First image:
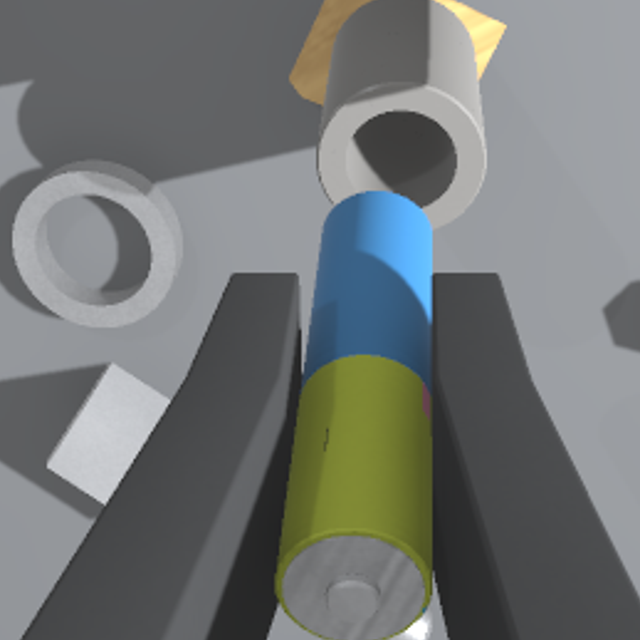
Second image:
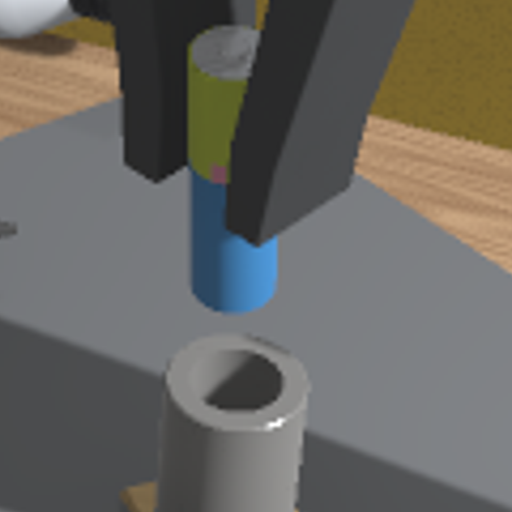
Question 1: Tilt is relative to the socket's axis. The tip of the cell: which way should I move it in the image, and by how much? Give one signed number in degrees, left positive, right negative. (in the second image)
3.8°
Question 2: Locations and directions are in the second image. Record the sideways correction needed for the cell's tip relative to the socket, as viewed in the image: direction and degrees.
Left, 3.8°
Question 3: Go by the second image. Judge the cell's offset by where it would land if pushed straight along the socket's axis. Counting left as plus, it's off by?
2 mm
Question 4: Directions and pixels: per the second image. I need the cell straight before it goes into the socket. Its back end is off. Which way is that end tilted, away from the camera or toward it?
Toward the camera.
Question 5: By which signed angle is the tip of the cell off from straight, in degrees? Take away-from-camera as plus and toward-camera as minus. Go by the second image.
+3.5°
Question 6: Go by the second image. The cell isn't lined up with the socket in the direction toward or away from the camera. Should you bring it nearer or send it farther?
Nearer
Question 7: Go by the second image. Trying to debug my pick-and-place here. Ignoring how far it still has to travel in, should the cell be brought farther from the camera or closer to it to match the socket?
Closer
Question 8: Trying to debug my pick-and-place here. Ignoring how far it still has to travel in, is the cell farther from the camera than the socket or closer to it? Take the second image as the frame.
Farther
